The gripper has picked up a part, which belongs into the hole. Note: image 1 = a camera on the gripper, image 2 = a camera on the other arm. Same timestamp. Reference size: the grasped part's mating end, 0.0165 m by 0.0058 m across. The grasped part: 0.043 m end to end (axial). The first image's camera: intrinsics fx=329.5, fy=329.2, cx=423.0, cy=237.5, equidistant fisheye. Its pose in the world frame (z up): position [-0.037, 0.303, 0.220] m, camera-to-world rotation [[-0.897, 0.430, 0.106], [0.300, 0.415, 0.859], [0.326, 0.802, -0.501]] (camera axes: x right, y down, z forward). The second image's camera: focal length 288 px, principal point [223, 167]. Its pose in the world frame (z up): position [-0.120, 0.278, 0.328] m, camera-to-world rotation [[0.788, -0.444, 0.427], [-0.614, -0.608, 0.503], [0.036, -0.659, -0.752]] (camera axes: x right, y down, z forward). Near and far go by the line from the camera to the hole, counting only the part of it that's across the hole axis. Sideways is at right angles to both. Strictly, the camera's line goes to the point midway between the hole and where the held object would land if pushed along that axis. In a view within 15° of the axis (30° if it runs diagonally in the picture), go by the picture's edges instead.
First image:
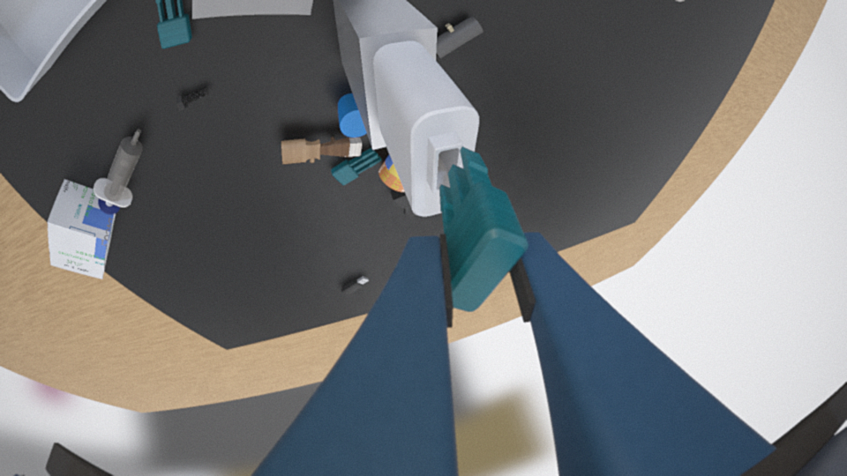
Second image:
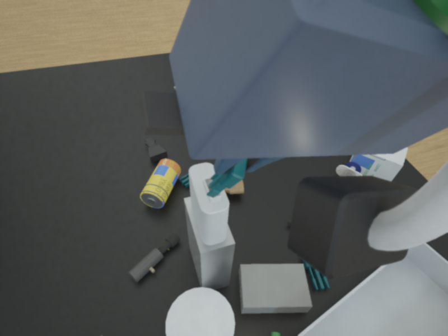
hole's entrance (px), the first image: [447, 170]
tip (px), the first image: [458, 171]
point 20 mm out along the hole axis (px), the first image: [474, 220]
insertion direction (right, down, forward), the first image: [-0.33, -0.80, 0.50]
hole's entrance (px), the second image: [212, 187]
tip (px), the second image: [212, 187]
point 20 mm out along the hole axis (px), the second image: [212, 169]
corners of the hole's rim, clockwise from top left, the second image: [204, 179], [212, 177], [219, 195], [211, 197]
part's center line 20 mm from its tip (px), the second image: [224, 177]
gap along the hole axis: 5.2 mm
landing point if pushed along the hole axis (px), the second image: [212, 191]
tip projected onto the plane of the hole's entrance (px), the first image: [452, 159]
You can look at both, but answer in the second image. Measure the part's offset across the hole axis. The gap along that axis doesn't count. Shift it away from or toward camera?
Away
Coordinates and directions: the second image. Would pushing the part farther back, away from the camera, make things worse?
No
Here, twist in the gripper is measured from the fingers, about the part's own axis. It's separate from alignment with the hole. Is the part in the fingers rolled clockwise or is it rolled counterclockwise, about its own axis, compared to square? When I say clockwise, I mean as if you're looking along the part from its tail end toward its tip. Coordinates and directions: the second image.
clockwise
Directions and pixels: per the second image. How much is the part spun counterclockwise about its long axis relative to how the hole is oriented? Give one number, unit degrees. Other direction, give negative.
-27
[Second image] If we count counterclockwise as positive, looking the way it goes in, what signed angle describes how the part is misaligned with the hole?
-27°
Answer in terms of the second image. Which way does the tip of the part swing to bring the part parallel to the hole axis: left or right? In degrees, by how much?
23° right
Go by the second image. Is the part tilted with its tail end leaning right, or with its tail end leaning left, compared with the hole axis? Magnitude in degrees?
23° right
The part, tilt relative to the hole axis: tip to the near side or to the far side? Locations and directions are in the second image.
far side
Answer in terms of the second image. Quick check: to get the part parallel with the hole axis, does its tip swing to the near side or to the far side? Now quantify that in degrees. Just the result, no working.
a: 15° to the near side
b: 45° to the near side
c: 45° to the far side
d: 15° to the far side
a
